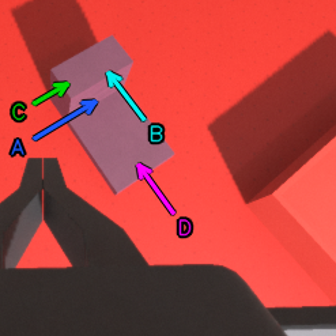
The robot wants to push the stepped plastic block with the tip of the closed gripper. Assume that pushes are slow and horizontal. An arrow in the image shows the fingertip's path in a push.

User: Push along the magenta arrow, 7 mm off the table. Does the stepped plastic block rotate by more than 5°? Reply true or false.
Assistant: false
